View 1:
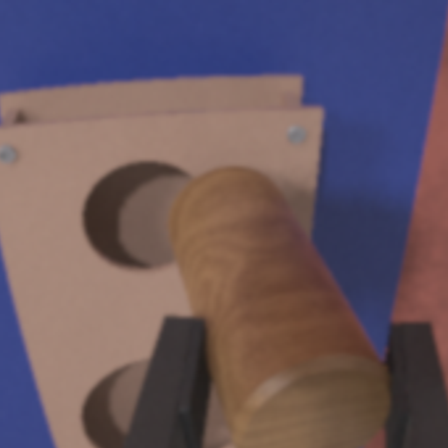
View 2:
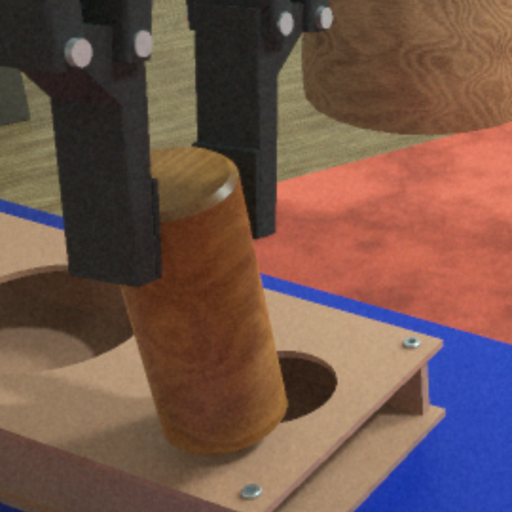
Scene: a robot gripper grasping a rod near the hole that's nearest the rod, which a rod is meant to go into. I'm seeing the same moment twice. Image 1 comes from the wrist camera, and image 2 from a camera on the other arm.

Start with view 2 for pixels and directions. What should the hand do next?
Swing the rod's tail end 4.4° right and 4.6° farther from the camera, pivoting on its tip. Move the rod 10.6 mm right and 14.1 mm farther from the camera. Then slide it straight in.
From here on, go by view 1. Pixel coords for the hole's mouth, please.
[146, 219]
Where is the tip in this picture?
[225, 216]
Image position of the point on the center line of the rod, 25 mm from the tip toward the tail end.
[254, 282]
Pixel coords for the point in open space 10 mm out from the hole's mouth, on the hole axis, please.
[147, 243]
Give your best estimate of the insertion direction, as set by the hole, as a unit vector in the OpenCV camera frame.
[-0.22, -0.66, 0.72]
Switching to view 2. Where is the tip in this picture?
[226, 416]
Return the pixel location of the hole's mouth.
[272, 386]
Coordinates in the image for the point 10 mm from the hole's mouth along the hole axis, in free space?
[267, 350]
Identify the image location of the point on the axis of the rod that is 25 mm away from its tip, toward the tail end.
[203, 328]
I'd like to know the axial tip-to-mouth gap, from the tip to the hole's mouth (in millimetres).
3.5
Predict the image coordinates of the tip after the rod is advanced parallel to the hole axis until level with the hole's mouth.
[227, 429]
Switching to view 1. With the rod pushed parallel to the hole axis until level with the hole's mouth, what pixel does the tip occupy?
[224, 208]
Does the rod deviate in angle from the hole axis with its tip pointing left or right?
left
